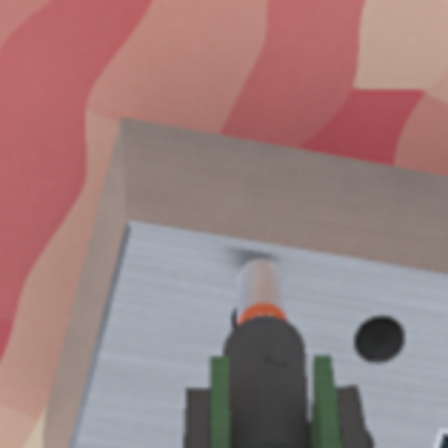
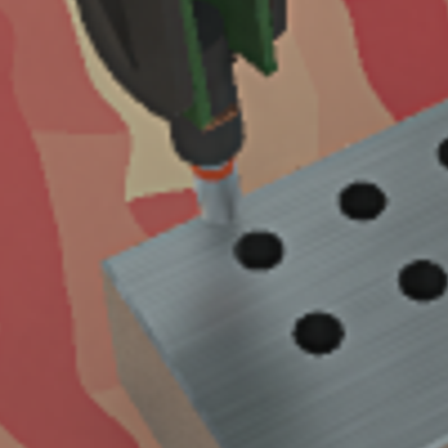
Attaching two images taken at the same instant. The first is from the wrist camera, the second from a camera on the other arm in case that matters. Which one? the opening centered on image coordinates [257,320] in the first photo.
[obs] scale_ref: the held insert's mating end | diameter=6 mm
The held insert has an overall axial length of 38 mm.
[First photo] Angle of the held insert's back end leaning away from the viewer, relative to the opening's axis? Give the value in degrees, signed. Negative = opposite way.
-1.2
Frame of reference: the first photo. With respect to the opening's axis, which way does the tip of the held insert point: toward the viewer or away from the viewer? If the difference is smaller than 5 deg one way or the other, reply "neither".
neither
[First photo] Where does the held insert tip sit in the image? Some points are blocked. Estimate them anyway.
(260,280)
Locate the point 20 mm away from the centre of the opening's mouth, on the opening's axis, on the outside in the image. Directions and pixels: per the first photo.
(276,416)
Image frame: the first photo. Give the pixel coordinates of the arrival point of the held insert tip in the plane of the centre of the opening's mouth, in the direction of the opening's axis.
(257,267)
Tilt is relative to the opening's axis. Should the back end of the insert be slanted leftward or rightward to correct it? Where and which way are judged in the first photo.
It should be slanted rightward.
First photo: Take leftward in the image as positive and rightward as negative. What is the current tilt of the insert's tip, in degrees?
-4.5°
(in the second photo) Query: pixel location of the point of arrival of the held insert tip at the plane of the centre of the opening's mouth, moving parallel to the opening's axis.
(222,220)
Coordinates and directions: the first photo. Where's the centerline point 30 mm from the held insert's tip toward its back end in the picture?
(268,429)
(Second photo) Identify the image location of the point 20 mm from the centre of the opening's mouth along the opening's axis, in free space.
(255,157)
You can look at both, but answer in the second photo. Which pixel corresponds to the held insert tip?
(221,206)
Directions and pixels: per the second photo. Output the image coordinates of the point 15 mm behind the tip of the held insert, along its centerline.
(209,141)
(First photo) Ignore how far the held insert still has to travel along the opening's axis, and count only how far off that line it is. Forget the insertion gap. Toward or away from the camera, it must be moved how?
Away from the camera
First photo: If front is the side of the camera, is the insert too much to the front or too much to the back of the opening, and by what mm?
Too much to the front, 7.1 mm.
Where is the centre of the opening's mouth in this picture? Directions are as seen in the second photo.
(259,250)
